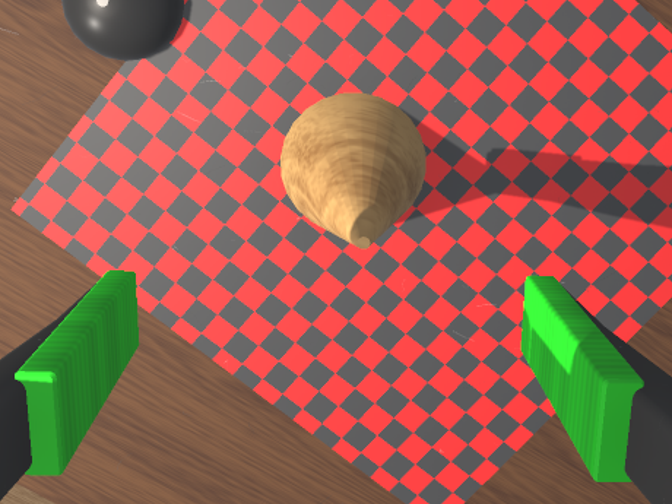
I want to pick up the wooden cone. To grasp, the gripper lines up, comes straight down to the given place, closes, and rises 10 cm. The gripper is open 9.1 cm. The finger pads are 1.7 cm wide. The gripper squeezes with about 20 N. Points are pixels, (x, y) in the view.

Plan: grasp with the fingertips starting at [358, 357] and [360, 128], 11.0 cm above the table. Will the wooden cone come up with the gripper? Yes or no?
Yes
